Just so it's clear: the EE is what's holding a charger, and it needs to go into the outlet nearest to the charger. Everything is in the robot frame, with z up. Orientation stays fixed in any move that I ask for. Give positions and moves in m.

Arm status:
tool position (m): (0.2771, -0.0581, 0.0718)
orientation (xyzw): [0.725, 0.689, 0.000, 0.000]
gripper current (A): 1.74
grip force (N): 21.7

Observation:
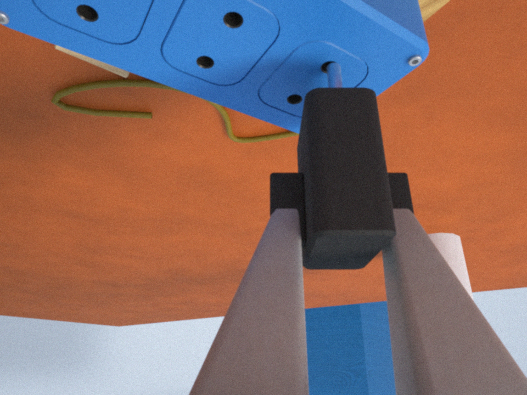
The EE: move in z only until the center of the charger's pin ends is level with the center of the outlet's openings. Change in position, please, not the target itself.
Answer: (0.0000, 0.0000, -0.0001)
